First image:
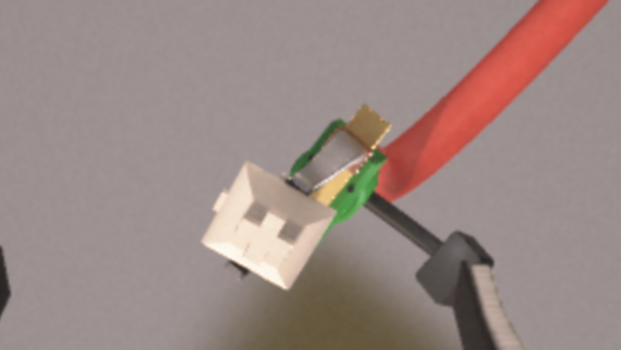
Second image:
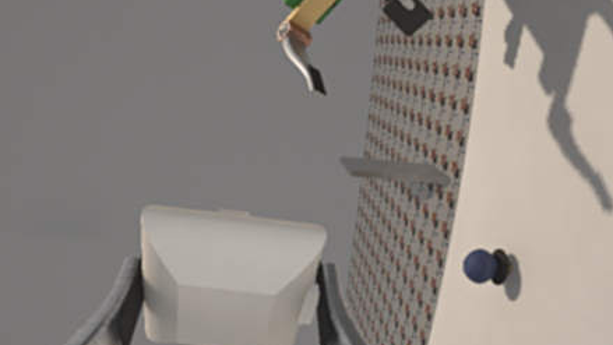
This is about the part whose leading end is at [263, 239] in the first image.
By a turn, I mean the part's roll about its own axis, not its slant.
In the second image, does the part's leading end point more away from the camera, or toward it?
Away
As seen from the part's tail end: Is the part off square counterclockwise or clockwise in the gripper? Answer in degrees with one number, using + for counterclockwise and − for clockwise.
-7
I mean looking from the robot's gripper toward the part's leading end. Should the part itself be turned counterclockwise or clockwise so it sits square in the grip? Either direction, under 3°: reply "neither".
Counterclockwise
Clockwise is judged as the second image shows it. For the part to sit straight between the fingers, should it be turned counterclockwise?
Yes
